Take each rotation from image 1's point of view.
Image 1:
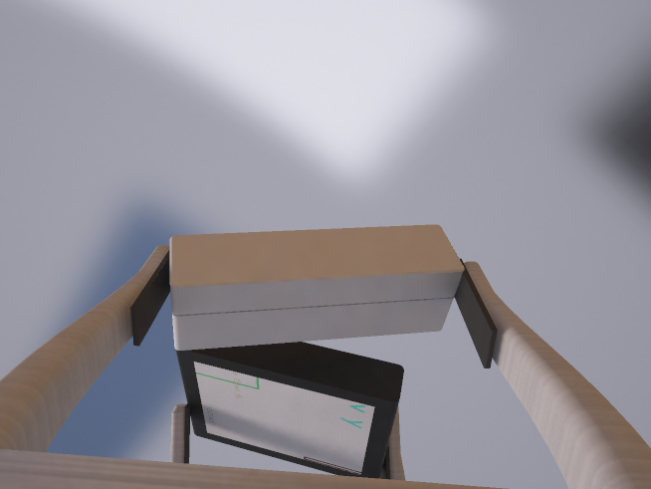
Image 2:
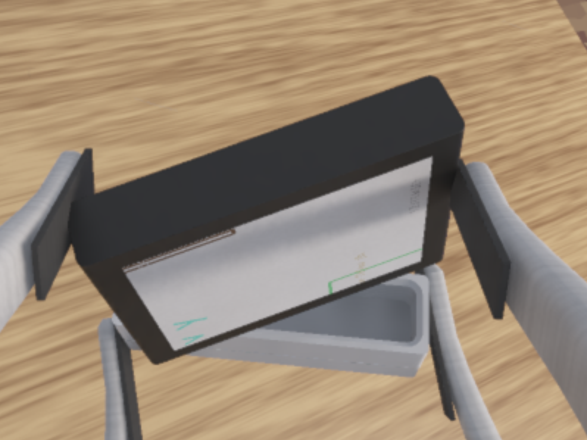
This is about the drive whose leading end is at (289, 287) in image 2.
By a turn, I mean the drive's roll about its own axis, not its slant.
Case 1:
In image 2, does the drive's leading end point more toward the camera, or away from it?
away
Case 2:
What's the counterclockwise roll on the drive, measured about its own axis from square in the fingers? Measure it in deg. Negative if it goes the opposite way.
-21
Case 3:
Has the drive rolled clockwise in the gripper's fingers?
yes
